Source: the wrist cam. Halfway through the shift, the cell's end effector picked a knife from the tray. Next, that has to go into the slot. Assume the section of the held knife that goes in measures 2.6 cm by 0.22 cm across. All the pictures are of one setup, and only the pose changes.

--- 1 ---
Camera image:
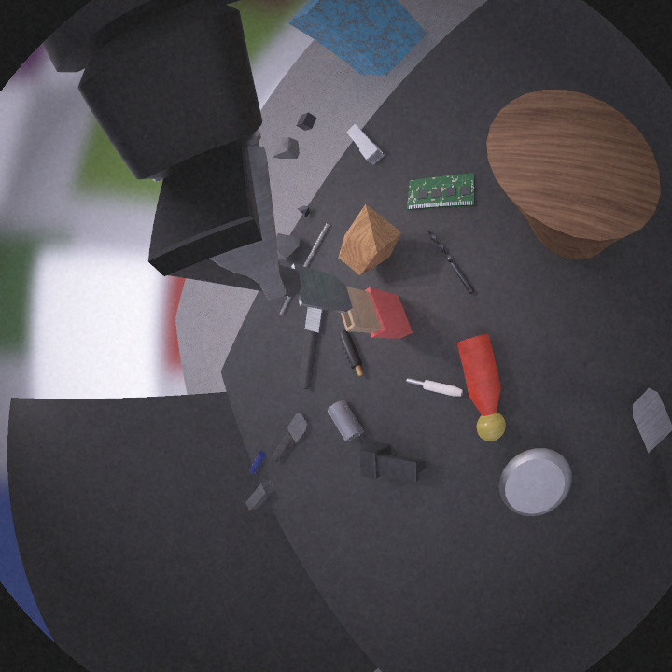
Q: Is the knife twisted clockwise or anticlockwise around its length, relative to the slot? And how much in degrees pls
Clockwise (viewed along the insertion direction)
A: 0 degrees

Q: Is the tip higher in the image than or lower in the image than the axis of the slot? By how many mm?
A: Higher, 7.8 mm
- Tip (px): [348, 296]
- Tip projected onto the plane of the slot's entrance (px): [355, 298]

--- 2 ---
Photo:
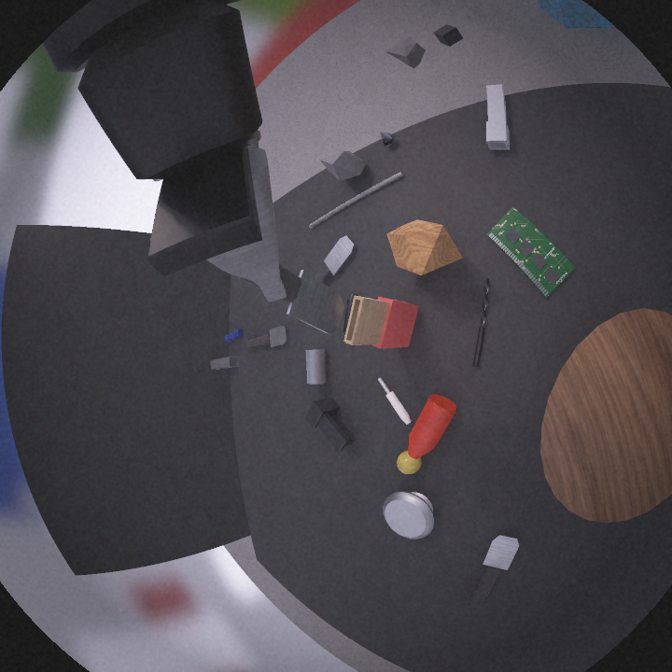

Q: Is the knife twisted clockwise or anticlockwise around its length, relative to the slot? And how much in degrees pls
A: Anticlockwise, 13 degrees

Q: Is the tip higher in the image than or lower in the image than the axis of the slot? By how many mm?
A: Higher, 0.8 mm
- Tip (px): [340, 318]
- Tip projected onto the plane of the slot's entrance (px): [349, 318]

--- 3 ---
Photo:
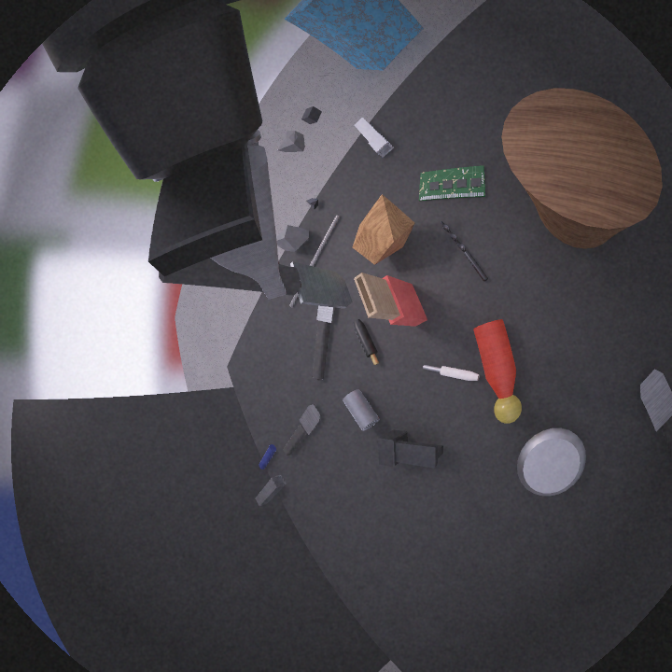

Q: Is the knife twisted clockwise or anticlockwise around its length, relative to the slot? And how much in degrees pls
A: 0 degrees

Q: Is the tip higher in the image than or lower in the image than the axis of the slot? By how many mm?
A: 0.0 mm
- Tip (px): [348, 291]
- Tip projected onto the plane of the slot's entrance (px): [364, 294]

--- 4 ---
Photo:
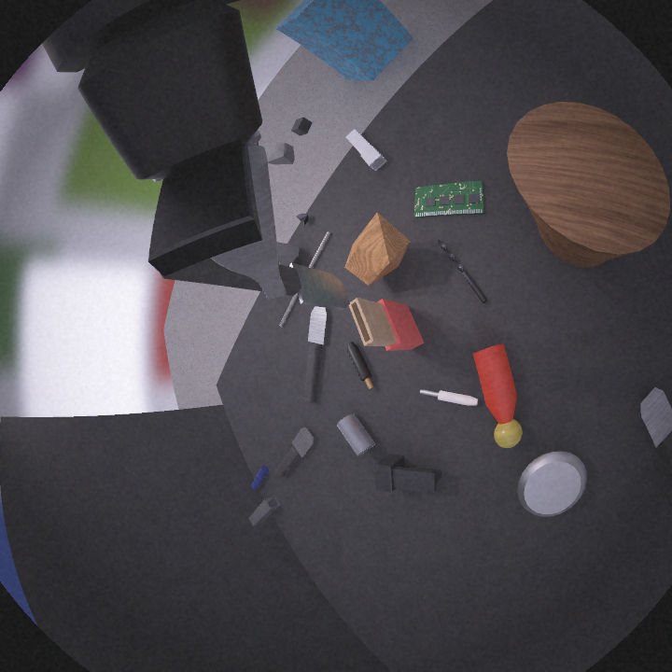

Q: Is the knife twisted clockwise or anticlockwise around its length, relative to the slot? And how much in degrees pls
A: 0 degrees

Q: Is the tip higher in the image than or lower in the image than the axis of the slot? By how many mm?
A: Higher, 16.6 mm
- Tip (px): [345, 293]
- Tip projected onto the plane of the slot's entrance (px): [354, 295]
